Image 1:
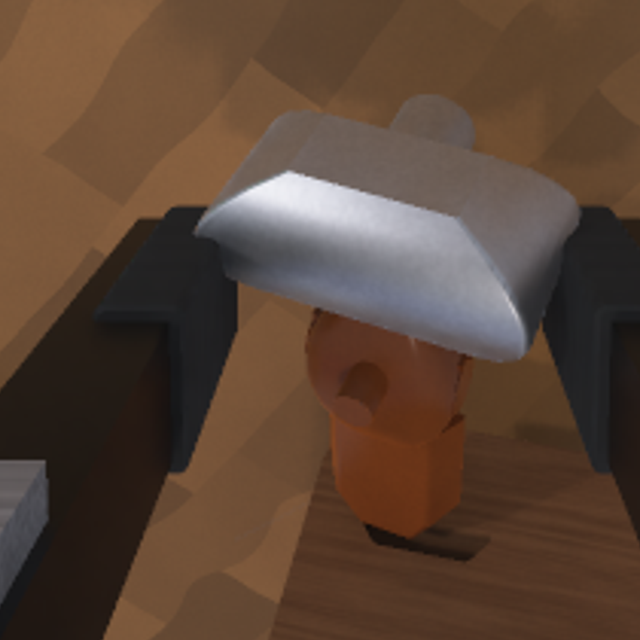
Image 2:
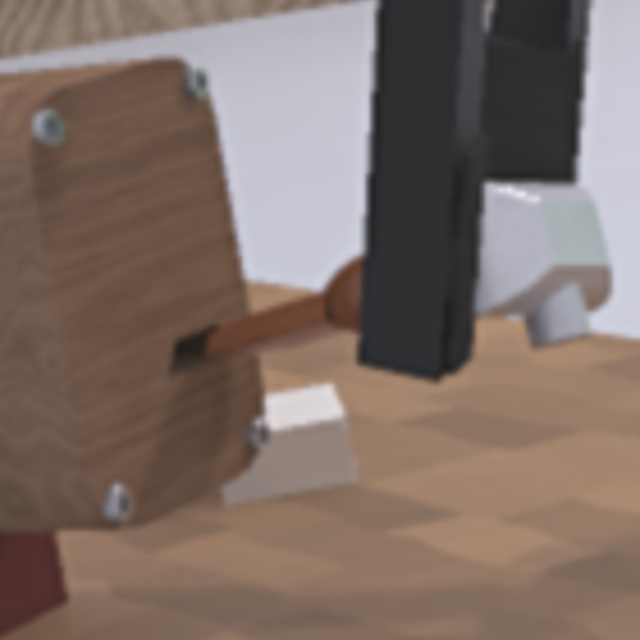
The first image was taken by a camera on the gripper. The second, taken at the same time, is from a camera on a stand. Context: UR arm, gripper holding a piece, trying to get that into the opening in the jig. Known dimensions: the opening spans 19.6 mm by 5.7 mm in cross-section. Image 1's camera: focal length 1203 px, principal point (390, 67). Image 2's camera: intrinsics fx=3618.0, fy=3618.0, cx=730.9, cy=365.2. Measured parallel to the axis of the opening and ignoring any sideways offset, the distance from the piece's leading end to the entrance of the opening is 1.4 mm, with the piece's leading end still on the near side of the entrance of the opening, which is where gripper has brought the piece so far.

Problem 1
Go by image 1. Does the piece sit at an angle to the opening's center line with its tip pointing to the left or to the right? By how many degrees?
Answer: Right, 4°

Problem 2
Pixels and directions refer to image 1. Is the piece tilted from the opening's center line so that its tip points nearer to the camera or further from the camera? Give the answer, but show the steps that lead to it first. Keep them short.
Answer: Tip at (389, 520)
50 mm back along its center line: (388, 276)
If it were straight, that would be at (425, 226)
The difference has a component of 46.8 px nearer to the camera
At about 4.71 px/mm, that's 46.8 / 4.71 = 9.9 mm
Its back end leans asin(9.9 / 50) = 11° that way, so its tip points further from the camera
So: Further

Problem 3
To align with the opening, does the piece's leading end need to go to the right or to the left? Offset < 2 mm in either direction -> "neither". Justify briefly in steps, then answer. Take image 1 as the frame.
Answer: Tip at (389, 520), opening at (423, 537)
Gap along the axis ≈ 1.4 mm
Pushed straight in, it lands at (388, 527)
Its miss has a component of 36.0 px to the left
Scale that way ≈ 7.02 px/mm
Offset = 36.0 / 7.02 = 5.1 mm
So: Right

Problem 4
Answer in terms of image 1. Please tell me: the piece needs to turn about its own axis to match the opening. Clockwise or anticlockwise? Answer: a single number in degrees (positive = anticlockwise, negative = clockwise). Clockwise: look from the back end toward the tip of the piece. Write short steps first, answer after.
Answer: Across its tip, its midline runs from (352, 506) to (426, 533)
Matched to the opening, that would run from (349, 513) to (428, 526)
So it's rolled about 12° clockwise
So: +12

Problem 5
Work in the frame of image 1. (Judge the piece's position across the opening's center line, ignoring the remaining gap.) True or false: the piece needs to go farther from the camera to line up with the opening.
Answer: False

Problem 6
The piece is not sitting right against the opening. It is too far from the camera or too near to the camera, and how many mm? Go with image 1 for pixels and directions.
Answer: Too far from the camera, by 0.9 mm.

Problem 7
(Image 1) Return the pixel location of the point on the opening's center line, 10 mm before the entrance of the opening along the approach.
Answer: (430, 485)

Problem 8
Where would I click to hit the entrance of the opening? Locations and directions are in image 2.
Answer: (199, 349)

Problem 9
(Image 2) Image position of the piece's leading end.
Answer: (223, 345)

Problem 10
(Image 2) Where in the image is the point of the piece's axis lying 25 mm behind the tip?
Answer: (349, 305)

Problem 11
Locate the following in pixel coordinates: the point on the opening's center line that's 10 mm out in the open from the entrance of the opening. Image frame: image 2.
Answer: (250, 345)

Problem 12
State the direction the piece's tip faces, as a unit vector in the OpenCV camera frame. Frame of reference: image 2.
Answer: [-0.88, 0.26, 0.41]

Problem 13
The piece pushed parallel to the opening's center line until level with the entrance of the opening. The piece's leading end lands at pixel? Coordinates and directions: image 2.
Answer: (216, 345)
